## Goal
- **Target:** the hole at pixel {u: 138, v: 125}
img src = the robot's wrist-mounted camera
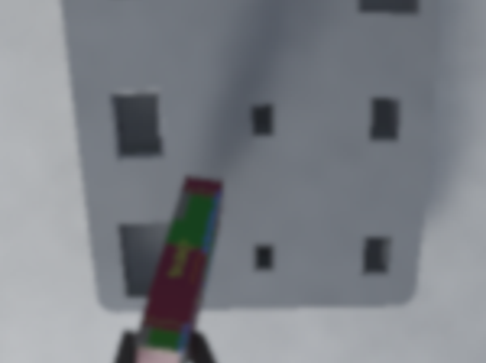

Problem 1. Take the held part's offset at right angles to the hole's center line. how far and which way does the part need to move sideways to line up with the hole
19.9 mm left
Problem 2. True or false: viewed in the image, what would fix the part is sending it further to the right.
False
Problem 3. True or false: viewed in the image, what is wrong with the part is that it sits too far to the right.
True
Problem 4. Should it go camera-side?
Yes.
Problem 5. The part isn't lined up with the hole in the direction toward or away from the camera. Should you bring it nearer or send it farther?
Nearer
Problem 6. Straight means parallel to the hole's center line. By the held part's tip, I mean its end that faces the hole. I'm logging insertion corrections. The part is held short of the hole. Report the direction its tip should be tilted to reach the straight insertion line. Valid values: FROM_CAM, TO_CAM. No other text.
FROM_CAM
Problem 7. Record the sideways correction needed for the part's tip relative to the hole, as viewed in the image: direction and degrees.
Left, 7°
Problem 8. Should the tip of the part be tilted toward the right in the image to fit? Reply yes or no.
no
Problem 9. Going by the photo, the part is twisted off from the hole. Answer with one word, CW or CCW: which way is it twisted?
CW
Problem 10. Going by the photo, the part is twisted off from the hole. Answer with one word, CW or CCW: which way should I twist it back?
CCW
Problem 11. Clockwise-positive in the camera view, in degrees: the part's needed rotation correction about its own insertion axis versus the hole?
-7°
